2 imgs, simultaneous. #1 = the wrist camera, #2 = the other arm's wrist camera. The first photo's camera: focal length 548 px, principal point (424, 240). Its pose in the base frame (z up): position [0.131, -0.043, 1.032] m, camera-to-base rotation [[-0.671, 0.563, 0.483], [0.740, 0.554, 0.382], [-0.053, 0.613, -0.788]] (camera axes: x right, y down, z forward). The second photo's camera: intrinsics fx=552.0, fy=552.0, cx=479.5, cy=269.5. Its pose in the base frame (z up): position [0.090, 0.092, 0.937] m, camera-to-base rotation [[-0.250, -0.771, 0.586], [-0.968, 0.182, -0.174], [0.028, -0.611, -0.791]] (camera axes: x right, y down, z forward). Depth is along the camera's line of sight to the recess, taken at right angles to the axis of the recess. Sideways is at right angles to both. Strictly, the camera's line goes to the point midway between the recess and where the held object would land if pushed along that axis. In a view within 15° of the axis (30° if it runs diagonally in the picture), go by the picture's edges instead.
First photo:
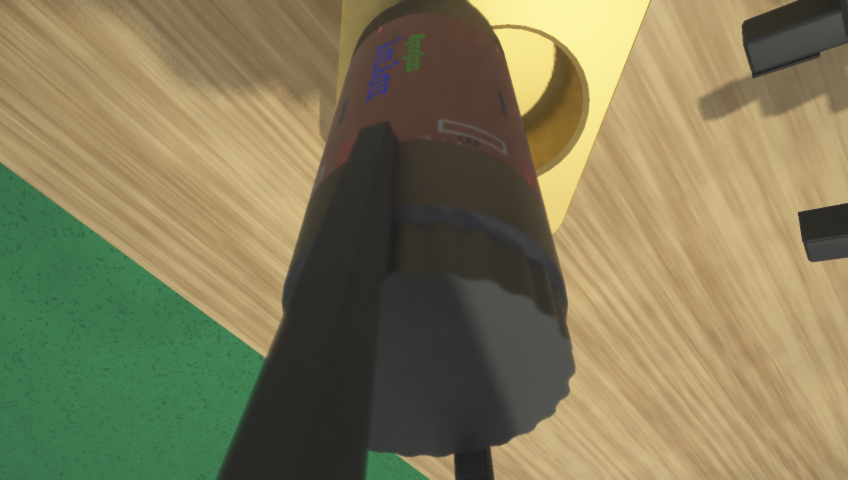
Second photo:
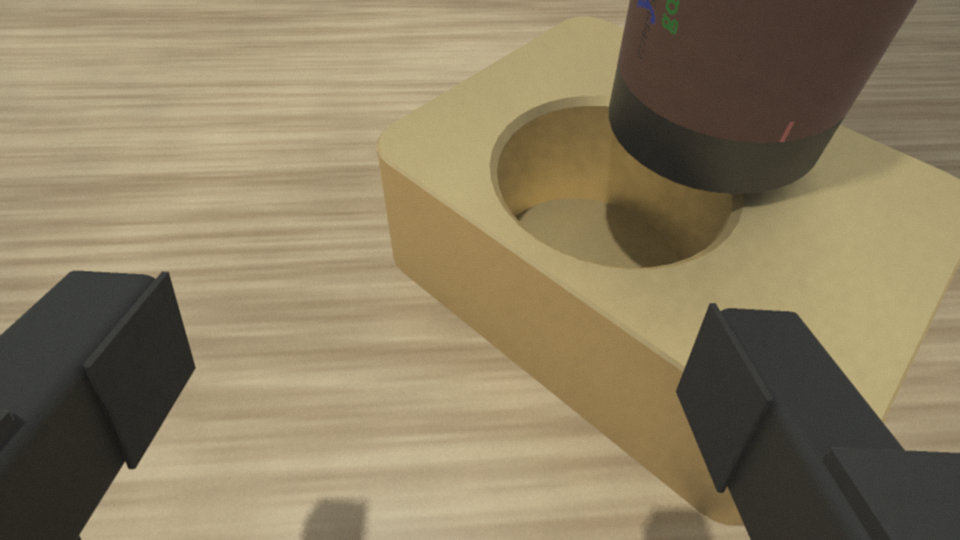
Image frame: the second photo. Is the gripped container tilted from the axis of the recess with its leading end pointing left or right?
Right
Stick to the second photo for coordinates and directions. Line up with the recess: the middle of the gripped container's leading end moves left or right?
Left
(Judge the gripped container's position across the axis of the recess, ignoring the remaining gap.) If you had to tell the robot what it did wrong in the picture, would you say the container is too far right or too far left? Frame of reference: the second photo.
I'd say it's too far right.
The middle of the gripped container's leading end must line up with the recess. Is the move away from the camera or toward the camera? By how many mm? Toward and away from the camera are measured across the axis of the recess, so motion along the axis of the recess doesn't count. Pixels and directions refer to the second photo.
Toward, 24.1 mm
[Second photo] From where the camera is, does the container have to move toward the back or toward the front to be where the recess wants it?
front
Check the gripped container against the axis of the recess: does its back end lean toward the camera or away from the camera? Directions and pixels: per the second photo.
Toward
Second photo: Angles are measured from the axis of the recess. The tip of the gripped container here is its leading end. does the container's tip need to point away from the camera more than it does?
no
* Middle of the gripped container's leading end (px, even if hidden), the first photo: (428, 76)
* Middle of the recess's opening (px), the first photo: (501, 112)
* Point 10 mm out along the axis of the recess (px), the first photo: (502, 125)
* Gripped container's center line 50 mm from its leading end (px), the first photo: (427, 149)
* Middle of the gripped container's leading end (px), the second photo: (709, 126)
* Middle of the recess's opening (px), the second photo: (614, 170)
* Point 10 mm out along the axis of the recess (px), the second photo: (623, 139)
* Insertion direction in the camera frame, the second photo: [-0.03, 0.61, 0.79]
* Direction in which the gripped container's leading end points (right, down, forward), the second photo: [0.02, 0.60, 0.80]
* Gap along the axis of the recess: 3.4 mm
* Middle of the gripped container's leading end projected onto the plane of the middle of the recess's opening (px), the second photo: (705, 136)
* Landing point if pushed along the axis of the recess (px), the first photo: (429, 72)
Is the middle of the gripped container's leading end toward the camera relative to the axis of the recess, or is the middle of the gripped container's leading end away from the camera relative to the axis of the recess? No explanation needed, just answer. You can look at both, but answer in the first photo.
Toward
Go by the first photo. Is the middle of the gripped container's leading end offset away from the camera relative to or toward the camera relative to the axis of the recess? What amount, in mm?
Toward, 16.3 mm
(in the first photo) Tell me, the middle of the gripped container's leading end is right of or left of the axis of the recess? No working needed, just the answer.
Left
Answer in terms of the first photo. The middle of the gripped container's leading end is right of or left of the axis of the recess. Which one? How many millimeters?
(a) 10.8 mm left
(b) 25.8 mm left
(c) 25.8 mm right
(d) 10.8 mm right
b
